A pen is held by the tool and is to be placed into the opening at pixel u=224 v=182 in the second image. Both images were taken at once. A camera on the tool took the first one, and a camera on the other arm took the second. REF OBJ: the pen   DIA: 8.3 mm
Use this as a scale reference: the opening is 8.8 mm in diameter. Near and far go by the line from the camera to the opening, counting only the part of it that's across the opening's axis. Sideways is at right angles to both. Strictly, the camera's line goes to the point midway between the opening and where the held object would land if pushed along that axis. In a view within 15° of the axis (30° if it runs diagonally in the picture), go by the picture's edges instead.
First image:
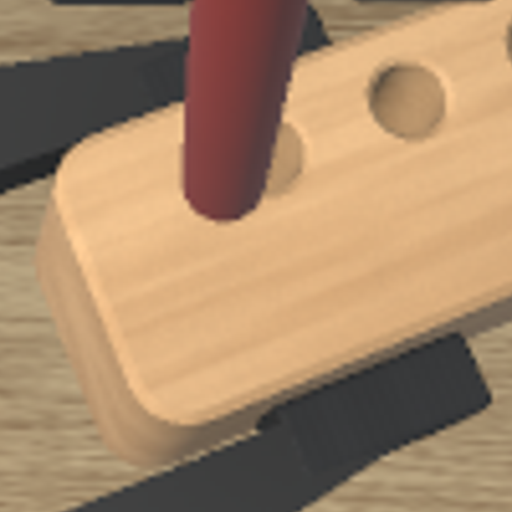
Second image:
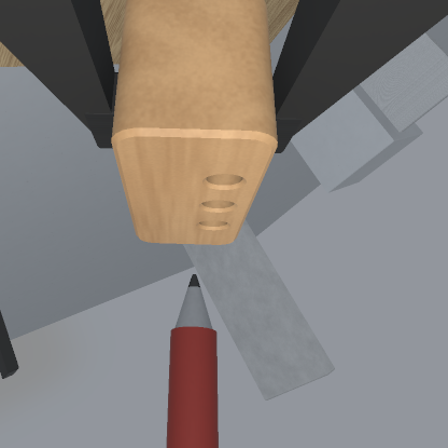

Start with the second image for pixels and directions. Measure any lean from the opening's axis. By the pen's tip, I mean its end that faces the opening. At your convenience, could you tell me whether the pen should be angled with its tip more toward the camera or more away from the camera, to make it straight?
Toward

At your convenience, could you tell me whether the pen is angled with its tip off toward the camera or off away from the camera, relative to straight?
Away

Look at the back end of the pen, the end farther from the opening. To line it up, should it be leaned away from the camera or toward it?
Away

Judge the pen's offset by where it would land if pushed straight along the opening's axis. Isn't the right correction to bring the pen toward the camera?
No

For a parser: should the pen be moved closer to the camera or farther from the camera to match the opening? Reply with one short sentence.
It should be moved farther from the camera.

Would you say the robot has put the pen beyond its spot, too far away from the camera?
No

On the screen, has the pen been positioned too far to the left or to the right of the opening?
It has been positioned too far to the left.

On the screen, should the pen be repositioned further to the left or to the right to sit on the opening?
It should be repositioned further to the right.

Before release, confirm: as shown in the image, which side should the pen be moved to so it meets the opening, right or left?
Right
